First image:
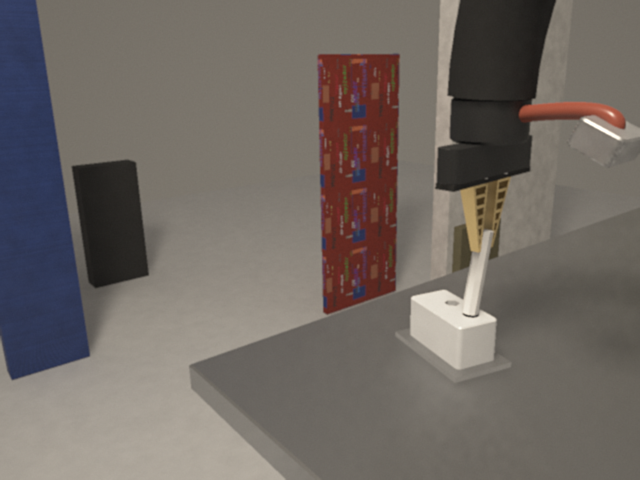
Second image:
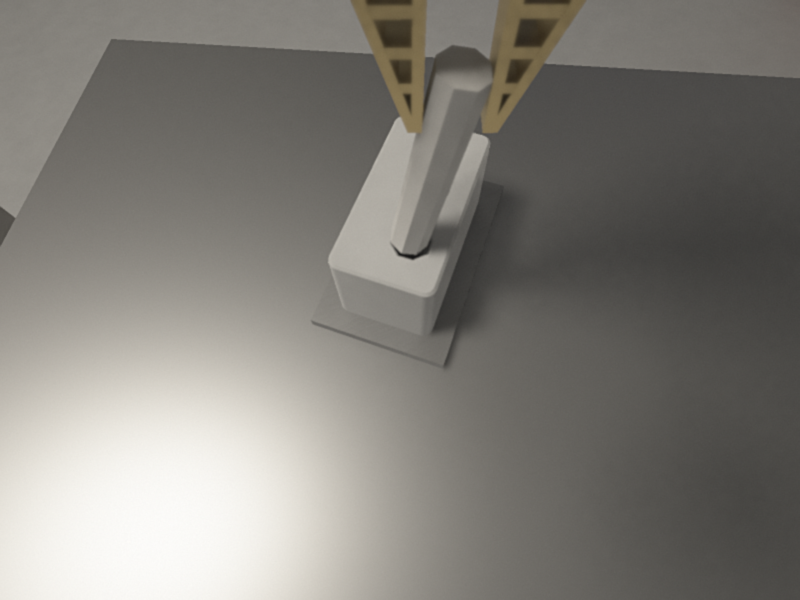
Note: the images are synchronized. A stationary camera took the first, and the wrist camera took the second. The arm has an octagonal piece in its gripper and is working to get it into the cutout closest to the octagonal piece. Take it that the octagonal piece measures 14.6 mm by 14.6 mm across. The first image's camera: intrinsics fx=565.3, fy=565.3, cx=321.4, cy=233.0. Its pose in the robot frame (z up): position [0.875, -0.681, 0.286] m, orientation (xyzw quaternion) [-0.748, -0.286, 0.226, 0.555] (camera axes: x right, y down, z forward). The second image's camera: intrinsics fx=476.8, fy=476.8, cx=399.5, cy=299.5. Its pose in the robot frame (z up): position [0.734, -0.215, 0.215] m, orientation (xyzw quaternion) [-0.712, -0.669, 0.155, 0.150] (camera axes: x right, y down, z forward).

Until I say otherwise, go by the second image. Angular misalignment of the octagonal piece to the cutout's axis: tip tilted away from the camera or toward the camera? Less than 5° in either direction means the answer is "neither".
neither
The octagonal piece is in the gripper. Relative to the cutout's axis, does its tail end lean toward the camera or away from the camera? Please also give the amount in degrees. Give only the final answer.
2° toward
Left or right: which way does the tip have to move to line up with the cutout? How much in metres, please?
0.0012 m right
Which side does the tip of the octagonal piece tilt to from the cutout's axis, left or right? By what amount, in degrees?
10° left
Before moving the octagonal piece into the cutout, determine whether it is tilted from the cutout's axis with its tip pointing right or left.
Left
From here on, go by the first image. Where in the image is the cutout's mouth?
(471, 314)
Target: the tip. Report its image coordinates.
(469, 312)
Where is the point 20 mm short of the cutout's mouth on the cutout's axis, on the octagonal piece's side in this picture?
(472, 295)
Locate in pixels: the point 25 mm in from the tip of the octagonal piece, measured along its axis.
(474, 288)
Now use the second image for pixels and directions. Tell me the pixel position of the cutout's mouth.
(411, 241)
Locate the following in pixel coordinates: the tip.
(409, 237)
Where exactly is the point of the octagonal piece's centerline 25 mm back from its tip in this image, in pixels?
(420, 202)
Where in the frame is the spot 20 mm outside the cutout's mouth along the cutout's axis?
(411, 213)
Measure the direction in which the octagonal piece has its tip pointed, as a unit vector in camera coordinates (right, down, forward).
[-0.15, 0.38, 0.91]
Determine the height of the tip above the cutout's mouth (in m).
0.0015
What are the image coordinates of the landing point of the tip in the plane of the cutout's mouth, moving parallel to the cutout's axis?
(409, 239)
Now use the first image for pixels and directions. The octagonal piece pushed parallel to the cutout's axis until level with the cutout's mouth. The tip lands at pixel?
(469, 314)
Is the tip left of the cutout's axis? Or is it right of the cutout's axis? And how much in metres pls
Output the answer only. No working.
0.0014 m left
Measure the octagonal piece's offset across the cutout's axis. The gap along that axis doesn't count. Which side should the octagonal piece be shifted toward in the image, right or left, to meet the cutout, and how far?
Right, 1.4 mm
